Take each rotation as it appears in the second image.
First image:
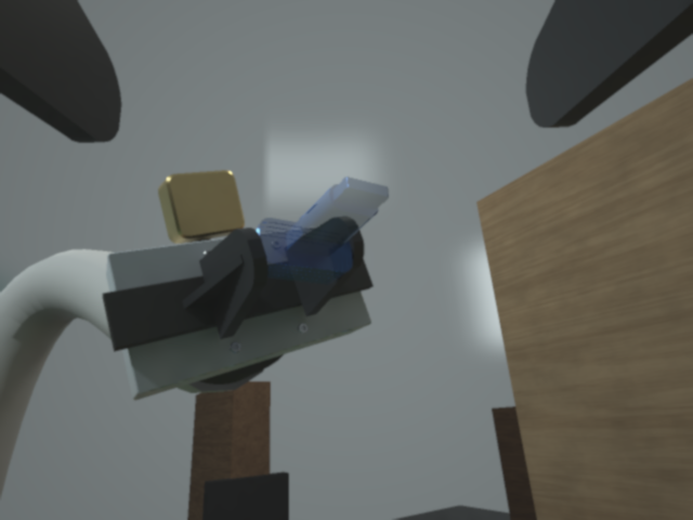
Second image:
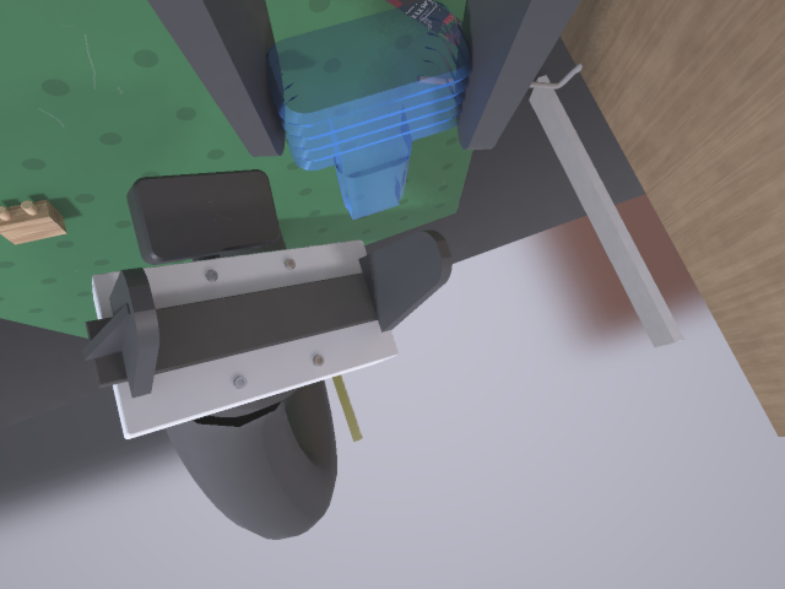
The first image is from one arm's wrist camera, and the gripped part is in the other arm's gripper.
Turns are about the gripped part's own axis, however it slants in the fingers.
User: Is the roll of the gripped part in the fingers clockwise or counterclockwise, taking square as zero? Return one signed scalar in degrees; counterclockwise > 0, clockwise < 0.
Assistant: 17.3
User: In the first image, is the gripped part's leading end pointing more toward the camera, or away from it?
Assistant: Toward
